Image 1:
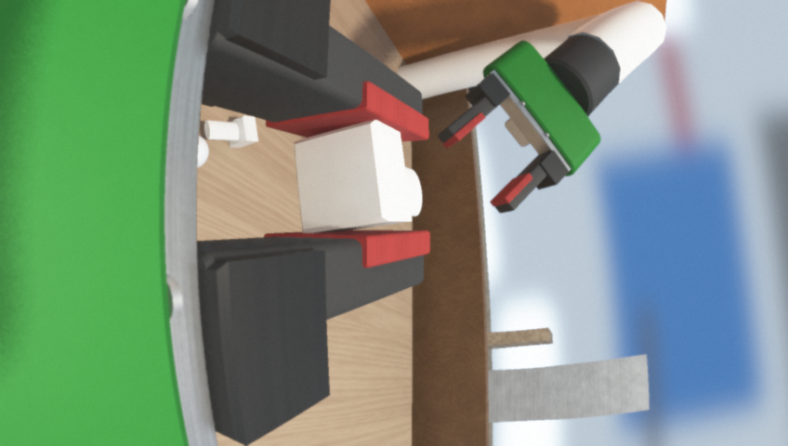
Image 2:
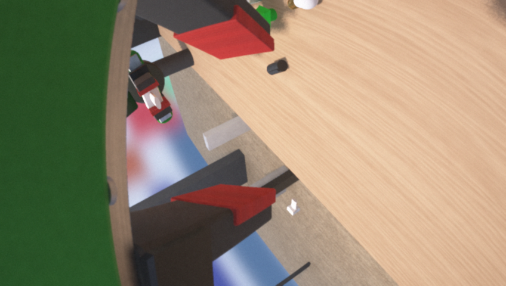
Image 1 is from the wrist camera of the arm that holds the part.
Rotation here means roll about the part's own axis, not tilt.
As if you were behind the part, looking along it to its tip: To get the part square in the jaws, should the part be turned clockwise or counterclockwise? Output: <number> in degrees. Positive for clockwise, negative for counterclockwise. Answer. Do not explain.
8
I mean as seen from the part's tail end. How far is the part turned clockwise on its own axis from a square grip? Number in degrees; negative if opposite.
-8
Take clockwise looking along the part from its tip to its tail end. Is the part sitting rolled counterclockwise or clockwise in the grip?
clockwise
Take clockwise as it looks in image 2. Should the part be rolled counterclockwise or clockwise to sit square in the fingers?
counterclockwise
